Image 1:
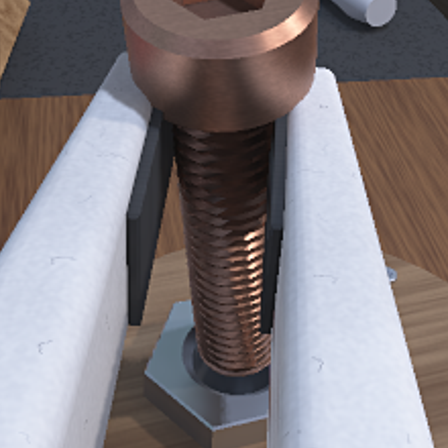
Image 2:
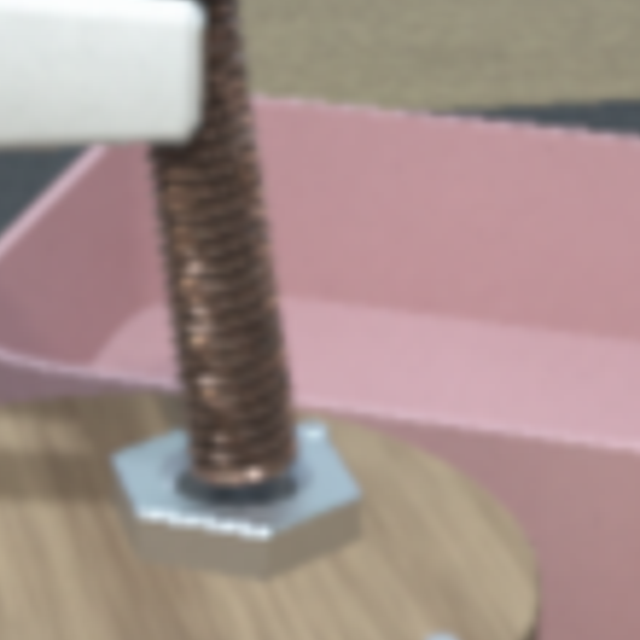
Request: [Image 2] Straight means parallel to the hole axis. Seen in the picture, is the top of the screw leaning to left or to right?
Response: left

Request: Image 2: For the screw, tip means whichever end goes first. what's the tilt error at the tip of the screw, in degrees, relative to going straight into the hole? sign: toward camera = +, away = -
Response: +5°

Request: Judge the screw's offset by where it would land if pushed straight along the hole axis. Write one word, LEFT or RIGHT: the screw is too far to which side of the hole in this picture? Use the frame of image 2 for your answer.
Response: RIGHT

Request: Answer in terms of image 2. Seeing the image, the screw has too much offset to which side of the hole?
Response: The right
